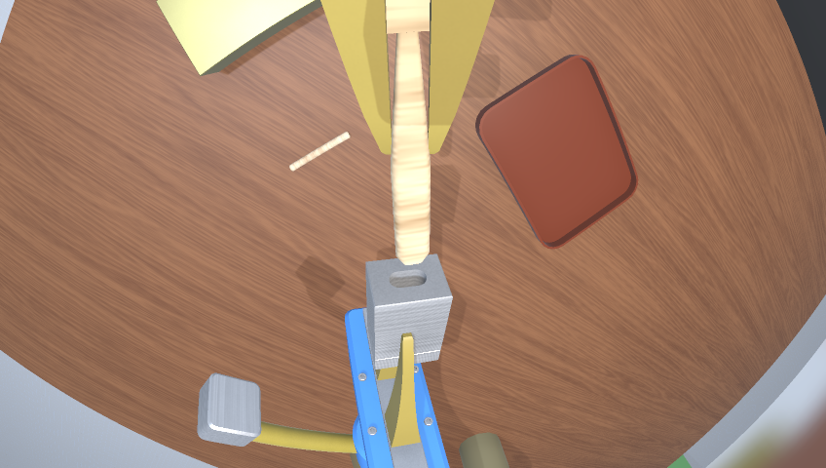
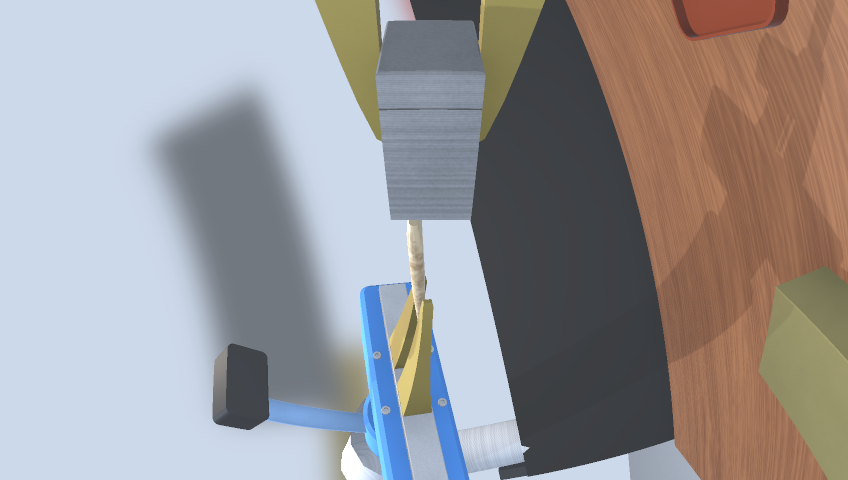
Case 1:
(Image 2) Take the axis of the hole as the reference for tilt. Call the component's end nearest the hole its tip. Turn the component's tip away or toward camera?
toward

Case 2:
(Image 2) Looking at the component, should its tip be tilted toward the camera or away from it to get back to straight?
toward

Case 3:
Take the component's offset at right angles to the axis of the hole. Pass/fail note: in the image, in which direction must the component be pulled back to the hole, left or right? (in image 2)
Right

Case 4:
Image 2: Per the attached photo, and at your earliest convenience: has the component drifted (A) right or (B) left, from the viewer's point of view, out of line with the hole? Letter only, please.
B

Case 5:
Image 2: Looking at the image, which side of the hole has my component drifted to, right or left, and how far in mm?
Left, 5 mm
